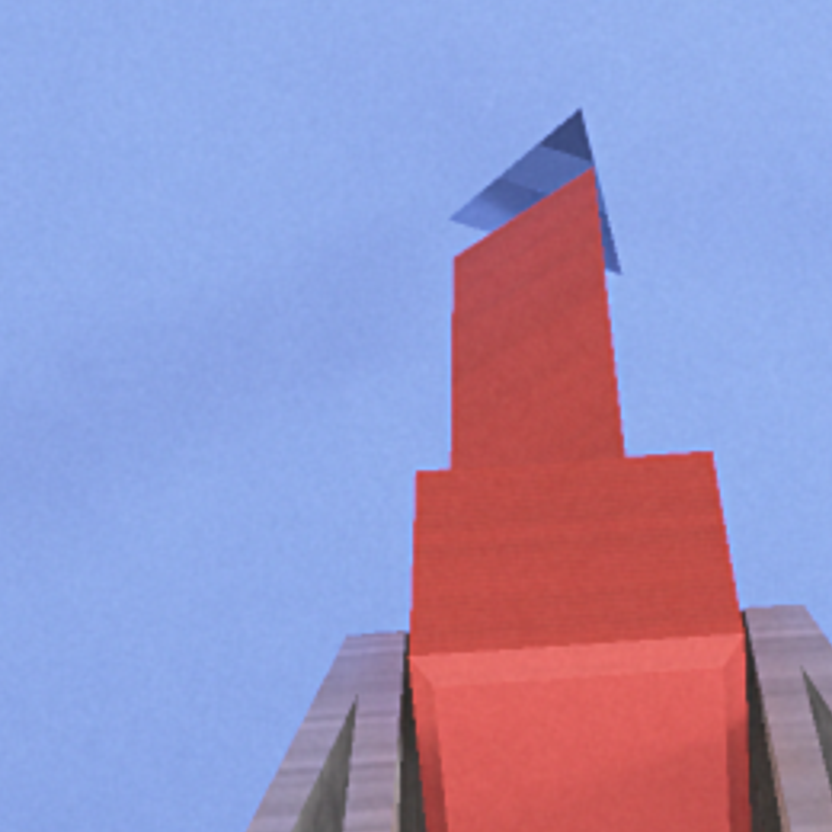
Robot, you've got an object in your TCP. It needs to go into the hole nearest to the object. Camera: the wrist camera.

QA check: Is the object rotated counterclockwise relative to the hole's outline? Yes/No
No
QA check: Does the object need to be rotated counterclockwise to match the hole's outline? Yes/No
Yes
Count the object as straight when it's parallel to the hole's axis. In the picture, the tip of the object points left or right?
left
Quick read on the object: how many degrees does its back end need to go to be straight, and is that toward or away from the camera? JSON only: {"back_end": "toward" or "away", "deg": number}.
{"back_end": "away", "deg": 7}
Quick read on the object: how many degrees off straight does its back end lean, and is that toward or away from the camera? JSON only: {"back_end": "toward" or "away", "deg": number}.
{"back_end": "toward", "deg": 7}
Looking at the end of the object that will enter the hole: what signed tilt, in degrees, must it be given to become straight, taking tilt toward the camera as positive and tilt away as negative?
7°
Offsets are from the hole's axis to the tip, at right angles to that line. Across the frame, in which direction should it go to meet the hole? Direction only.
left
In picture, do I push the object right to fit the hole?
No
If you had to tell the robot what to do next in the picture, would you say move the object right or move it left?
I'd say move it left.
